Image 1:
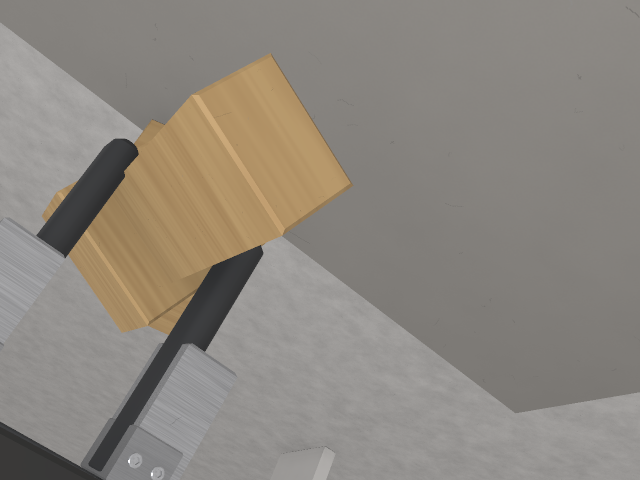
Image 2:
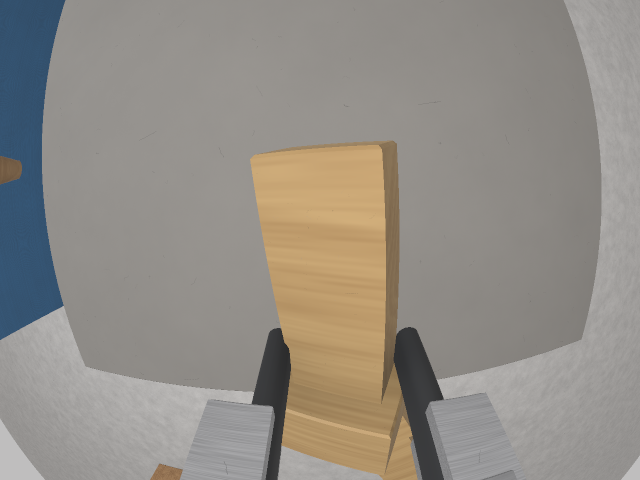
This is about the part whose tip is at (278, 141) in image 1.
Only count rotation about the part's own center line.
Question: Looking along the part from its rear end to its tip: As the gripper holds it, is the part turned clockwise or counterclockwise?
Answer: counterclockwise
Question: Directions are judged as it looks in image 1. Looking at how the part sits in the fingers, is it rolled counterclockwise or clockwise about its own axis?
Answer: clockwise
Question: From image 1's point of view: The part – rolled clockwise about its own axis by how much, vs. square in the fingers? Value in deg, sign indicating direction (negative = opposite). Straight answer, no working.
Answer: +22.4
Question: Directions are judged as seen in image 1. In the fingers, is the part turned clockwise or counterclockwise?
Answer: clockwise
